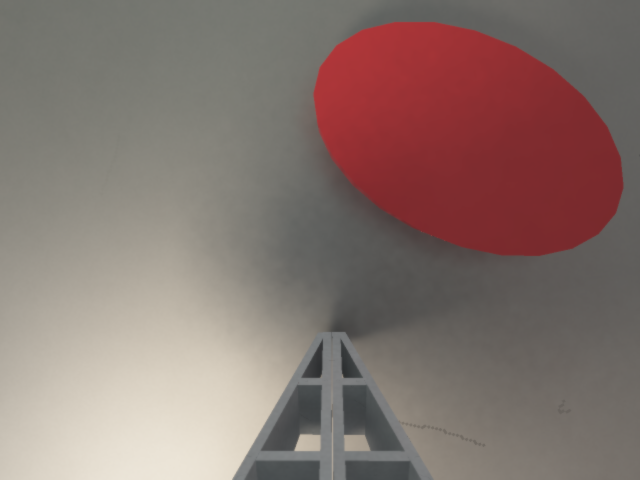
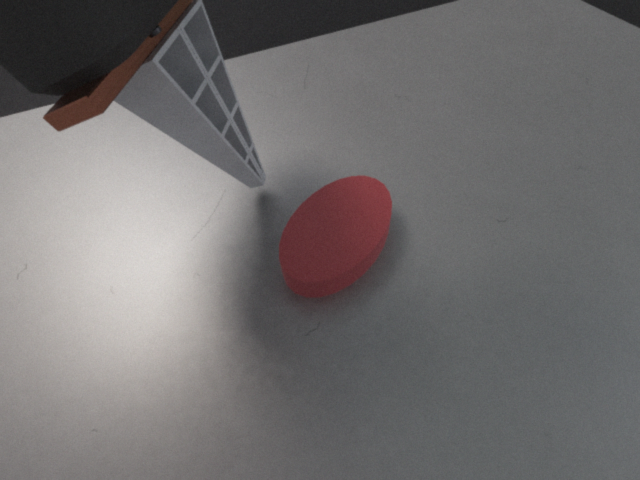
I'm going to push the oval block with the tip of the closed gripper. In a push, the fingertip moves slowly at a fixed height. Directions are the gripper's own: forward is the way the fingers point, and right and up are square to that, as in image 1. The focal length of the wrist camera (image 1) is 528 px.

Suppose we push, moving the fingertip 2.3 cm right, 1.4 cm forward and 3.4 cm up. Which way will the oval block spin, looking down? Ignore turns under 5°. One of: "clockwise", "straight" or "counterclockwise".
straight

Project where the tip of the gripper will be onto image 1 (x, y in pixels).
(436, 185)

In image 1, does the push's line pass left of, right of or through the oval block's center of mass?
Through it

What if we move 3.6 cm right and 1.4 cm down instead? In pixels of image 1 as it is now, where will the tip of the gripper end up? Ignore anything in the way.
(482, 393)
